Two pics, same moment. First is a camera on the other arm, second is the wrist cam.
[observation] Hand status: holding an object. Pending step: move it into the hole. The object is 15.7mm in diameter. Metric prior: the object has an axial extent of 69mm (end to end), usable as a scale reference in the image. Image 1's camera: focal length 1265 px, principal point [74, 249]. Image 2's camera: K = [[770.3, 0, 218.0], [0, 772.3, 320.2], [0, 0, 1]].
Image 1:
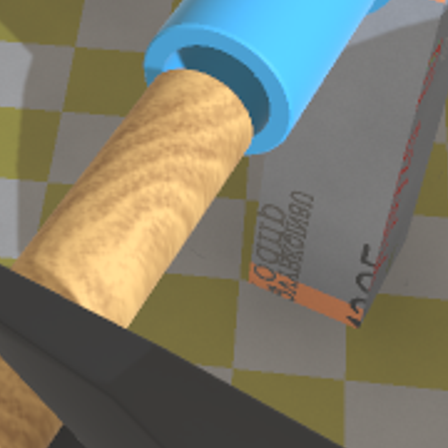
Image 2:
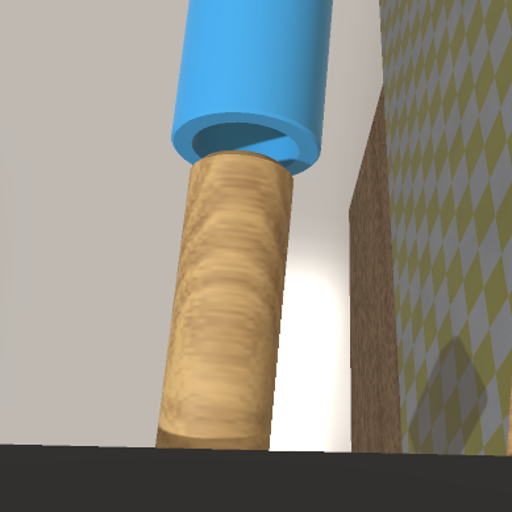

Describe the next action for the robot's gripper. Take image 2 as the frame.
It's lined up and straight, so push it straight in.

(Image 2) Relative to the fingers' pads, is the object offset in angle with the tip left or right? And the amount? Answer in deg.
4.9° right

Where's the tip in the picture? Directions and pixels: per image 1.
[204, 109]

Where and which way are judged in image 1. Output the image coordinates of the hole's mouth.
[215, 93]

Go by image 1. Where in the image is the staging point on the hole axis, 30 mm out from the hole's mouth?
[108, 244]

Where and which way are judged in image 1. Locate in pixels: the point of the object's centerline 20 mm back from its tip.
[133, 208]

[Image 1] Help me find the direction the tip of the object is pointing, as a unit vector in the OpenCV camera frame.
[0.51, -0.69, 0.52]

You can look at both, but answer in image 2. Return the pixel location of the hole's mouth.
[245, 149]

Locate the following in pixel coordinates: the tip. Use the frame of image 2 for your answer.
[242, 170]

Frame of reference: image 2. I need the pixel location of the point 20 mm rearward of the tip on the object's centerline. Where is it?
[228, 297]

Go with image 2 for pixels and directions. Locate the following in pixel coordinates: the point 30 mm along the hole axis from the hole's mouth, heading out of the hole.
[224, 342]

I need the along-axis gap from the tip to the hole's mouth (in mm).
3

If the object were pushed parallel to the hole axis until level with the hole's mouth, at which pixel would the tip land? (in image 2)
[244, 149]

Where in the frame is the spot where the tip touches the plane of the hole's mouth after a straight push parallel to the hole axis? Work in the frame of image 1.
[215, 93]
